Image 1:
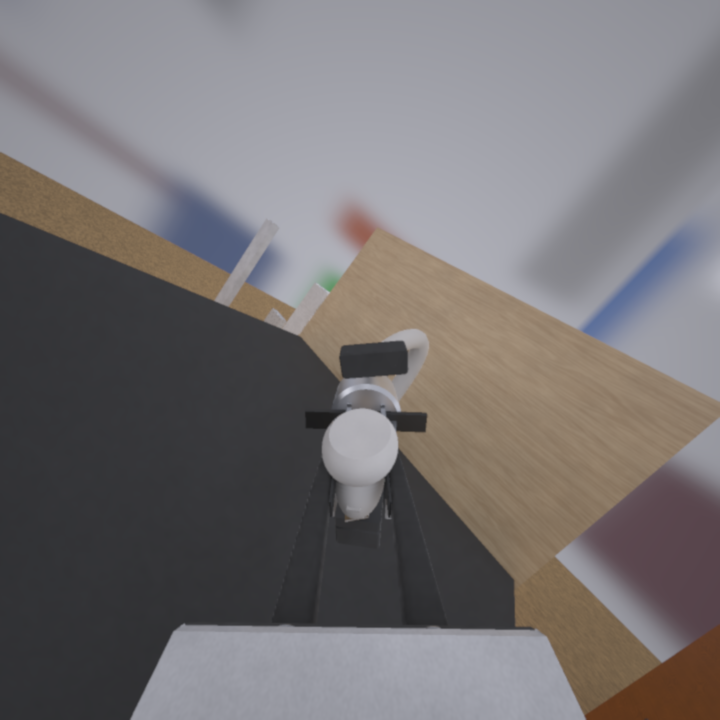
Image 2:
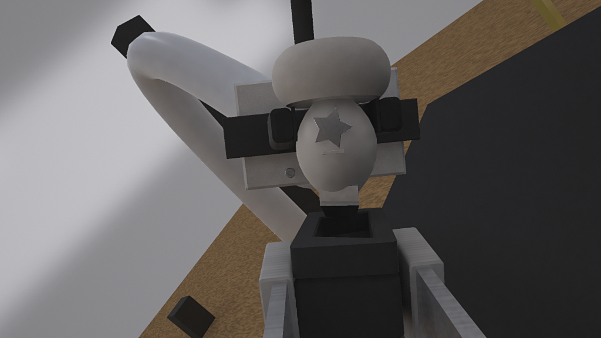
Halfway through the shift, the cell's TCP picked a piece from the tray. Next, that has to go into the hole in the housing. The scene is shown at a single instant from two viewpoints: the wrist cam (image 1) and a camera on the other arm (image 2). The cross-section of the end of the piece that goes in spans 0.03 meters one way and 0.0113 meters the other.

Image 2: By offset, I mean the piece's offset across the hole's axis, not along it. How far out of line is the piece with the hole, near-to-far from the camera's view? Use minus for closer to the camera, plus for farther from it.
+12.9 mm
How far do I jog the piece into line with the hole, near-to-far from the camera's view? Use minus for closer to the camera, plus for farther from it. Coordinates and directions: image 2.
-12.9 mm
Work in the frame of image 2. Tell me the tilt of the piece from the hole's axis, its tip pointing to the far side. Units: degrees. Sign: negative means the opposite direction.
0
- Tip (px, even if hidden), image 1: (360, 501)
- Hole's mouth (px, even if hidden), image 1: (362, 483)
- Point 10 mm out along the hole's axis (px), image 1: (362, 471)
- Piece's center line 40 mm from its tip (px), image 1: (360, 446)
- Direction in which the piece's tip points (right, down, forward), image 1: [0.01, 0.91, 0.41]
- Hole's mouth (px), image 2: (343, 224)
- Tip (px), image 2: (341, 210)
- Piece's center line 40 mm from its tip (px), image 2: (331, 83)
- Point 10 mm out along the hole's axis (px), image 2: (340, 189)
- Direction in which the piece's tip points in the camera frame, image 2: [0.09, 0.99, 0.07]
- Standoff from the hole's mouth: 1.6 mm
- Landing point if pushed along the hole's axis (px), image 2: (342, 215)
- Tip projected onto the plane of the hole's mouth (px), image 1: (360, 503)
